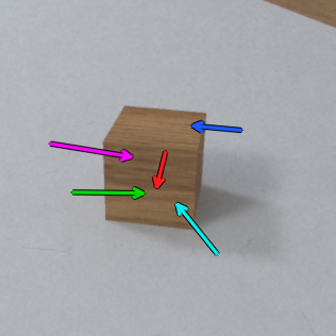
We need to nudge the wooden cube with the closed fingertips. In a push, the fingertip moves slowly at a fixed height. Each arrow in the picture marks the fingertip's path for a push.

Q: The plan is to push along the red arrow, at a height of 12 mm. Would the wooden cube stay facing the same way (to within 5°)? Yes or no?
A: Yes
